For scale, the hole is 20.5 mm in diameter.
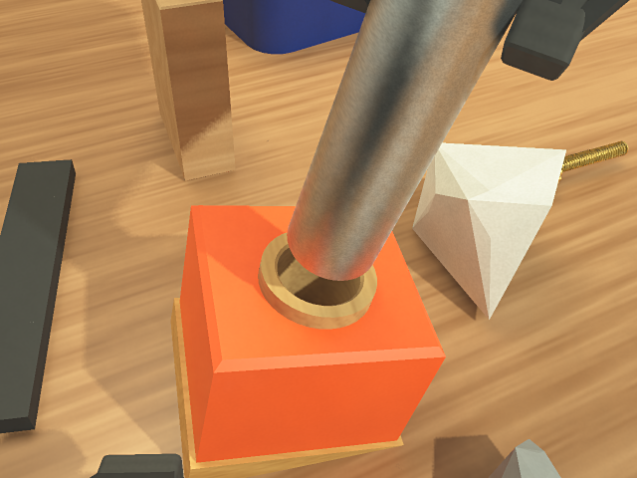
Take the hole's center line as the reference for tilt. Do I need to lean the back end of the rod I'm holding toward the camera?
No.

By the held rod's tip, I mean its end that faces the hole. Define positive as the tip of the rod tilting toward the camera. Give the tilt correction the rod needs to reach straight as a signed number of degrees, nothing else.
9

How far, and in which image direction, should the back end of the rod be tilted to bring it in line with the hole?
4° to the left

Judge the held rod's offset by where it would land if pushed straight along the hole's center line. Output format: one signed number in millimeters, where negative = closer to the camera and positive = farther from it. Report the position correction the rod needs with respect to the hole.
5.9

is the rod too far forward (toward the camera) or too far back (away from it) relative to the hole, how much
too far forward, 5.9 mm
